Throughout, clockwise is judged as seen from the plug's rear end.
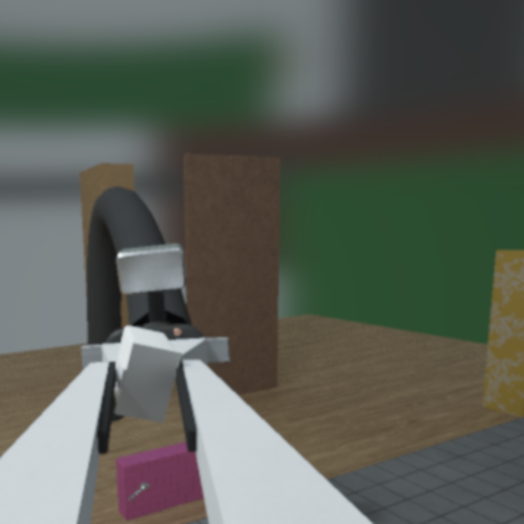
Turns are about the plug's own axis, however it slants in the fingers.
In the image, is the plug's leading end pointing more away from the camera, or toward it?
Away
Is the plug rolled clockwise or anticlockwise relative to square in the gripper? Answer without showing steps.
Clockwise
